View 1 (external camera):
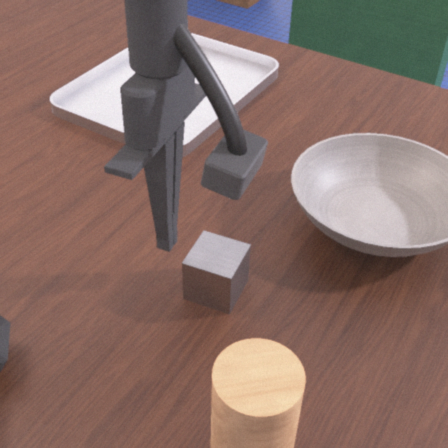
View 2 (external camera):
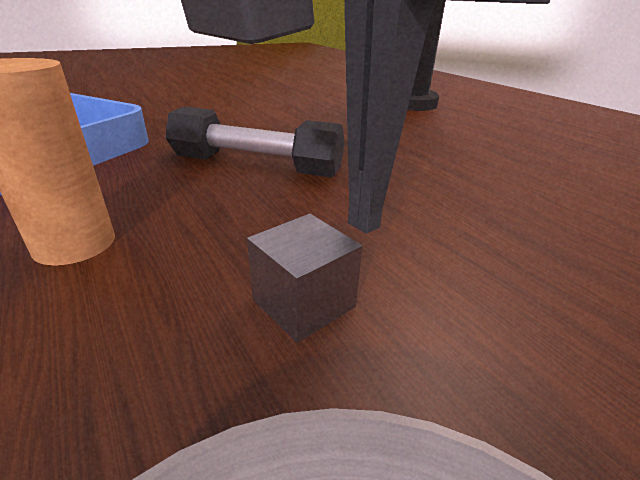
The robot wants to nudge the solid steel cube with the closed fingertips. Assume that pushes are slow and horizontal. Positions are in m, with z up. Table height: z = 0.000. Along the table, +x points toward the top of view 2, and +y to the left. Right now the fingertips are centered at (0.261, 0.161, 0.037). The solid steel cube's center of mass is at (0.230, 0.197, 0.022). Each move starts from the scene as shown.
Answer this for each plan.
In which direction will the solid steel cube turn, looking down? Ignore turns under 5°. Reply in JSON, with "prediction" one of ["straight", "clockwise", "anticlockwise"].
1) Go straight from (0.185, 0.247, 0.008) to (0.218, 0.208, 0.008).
{"prediction": "straight"}
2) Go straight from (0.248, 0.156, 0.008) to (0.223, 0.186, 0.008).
{"prediction": "clockwise"}
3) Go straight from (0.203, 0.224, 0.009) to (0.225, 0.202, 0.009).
{"prediction": "straight"}
